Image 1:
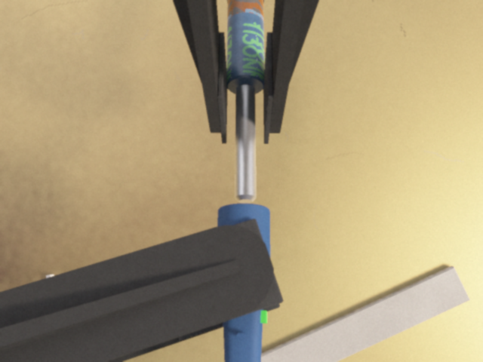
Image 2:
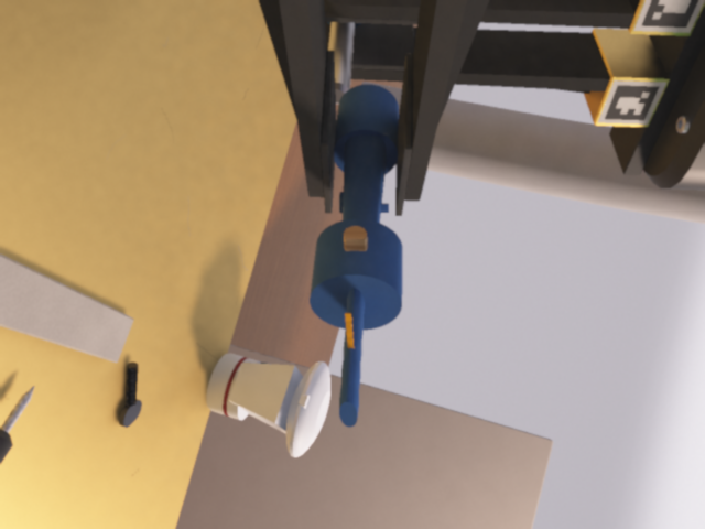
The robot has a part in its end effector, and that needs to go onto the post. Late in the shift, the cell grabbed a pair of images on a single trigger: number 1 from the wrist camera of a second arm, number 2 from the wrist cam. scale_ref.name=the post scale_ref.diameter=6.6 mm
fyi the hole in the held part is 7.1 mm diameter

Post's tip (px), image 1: (245, 201)
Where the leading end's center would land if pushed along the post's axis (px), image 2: (369, 96)
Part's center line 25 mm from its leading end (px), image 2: (363, 178)
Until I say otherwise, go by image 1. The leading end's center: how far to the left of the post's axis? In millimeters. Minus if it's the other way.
0
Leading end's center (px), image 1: (243, 210)
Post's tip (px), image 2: (336, 96)
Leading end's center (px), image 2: (368, 109)
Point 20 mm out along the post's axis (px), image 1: (245, 266)
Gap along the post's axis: 5 mm
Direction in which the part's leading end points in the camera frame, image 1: [0.01, -0.95, 0.32]
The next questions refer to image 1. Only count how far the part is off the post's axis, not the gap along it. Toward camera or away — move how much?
8 mm away from the camera.
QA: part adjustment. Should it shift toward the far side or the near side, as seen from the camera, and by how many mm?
Far side, 8 mm
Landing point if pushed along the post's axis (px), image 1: (243, 193)
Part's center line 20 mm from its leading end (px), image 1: (243, 280)
